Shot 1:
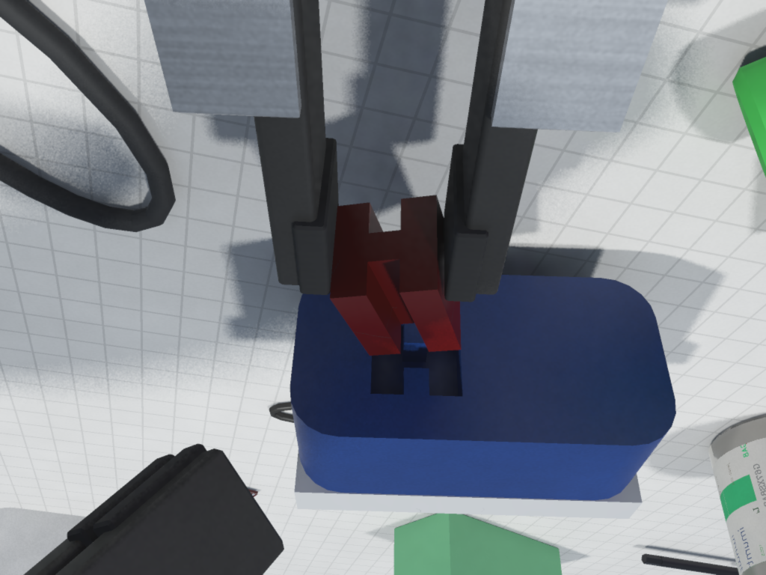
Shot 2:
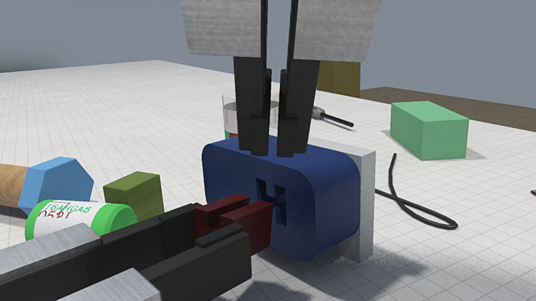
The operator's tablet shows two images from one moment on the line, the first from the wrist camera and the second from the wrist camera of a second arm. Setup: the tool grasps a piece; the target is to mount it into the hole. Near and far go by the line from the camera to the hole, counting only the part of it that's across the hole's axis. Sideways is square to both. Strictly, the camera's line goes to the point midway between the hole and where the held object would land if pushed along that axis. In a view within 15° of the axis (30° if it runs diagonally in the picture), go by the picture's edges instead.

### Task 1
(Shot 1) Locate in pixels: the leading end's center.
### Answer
(414, 310)

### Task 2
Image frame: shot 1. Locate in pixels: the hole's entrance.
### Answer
(416, 355)

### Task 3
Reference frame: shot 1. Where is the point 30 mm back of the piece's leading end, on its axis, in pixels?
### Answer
(385, 248)

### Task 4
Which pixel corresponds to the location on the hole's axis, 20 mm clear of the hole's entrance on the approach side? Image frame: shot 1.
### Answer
(421, 309)

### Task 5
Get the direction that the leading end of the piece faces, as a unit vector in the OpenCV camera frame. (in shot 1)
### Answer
[0.24, 0.44, 0.87]

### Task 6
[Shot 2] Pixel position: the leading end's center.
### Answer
(253, 219)

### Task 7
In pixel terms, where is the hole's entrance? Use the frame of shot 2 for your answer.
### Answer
(270, 202)

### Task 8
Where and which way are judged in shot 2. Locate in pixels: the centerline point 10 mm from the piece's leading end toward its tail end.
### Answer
(241, 224)

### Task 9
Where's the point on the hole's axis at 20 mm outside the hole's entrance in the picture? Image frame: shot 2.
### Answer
(240, 215)

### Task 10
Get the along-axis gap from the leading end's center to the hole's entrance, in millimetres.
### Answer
13 mm

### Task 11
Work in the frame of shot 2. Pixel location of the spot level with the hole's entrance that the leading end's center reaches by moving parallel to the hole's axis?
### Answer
(272, 211)

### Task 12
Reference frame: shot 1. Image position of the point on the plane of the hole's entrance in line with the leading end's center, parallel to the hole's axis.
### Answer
(411, 339)

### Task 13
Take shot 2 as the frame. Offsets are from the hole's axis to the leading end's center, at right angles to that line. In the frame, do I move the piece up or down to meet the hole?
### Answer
up

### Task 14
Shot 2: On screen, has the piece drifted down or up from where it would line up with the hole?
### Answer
Down

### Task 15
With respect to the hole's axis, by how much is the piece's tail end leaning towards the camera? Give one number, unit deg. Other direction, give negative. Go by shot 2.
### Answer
18

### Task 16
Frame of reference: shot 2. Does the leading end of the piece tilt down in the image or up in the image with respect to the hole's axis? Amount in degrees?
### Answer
Down, 1°
